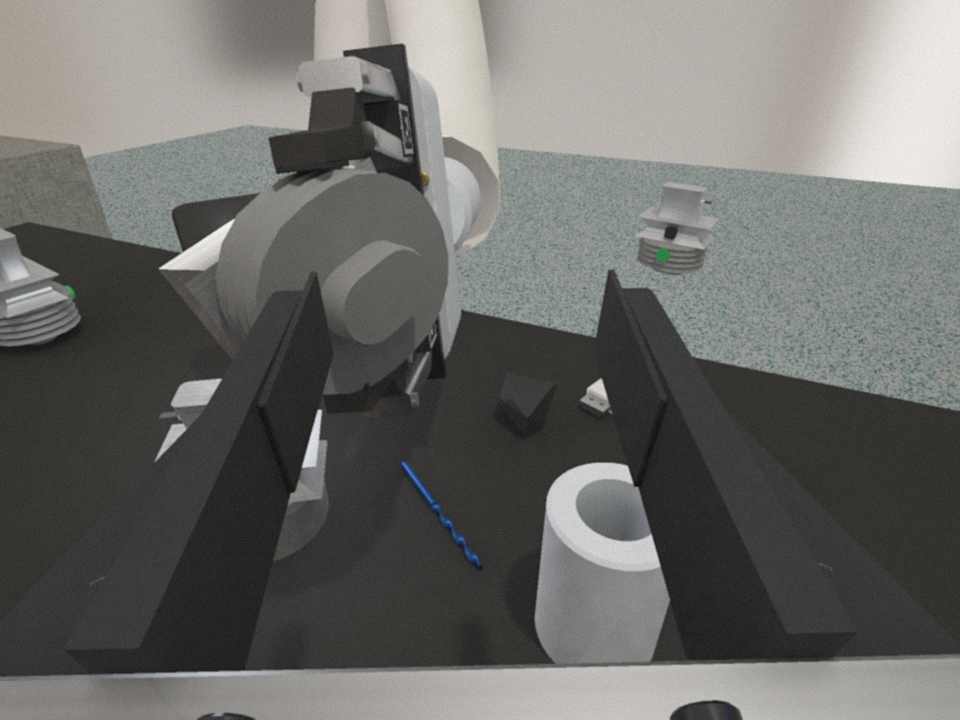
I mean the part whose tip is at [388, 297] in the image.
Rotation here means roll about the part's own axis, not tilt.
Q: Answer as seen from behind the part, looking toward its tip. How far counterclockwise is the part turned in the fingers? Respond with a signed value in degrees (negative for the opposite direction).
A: -23
